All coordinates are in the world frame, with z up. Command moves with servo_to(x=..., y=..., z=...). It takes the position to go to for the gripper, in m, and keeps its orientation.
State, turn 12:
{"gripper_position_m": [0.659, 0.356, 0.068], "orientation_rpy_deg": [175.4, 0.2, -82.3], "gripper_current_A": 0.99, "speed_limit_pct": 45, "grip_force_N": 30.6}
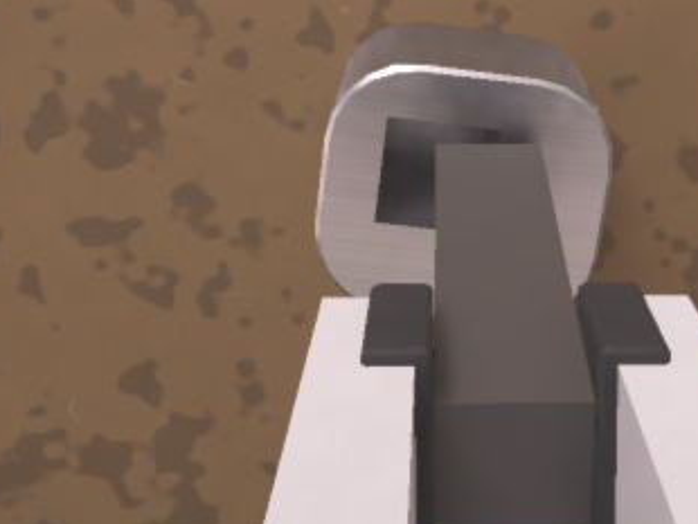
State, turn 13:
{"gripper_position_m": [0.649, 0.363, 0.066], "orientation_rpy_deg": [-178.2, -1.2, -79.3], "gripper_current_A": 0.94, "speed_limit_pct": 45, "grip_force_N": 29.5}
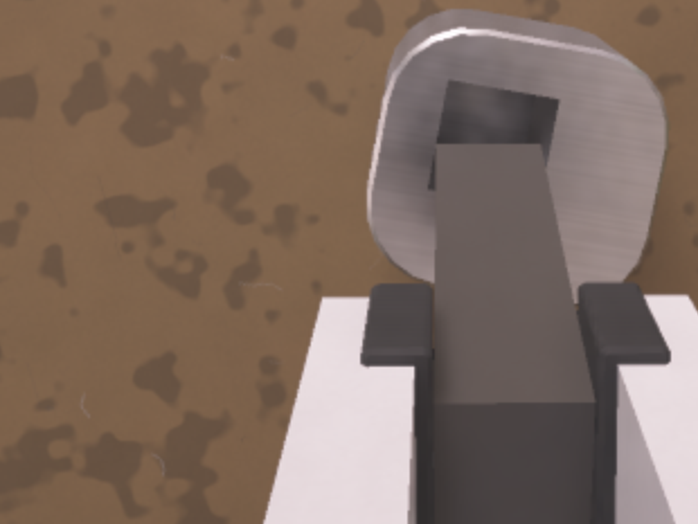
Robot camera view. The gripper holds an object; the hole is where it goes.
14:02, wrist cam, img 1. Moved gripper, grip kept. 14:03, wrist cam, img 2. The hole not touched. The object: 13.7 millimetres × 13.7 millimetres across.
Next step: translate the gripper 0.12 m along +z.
servo_to(x=0.649, y=0.363, z=0.186)
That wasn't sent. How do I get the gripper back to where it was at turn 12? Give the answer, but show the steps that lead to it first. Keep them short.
Now at [0.649, 0.363, 0.066]
Move by [0.010, -0.007, 0.002]
x: 0.649 + 0.010 = 0.659
y: 0.363 - 0.007 = 0.356
z: 0.066 + 0.002 = 0.068
So: servo_to(x=0.659, y=0.356, z=0.068)
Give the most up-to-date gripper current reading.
0.94 A
